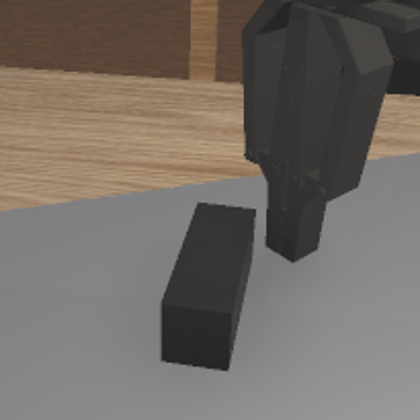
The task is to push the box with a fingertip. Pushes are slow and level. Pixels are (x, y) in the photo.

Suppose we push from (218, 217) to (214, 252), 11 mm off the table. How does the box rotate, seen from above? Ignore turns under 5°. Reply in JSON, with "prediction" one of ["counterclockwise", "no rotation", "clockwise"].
{"prediction": "no rotation"}
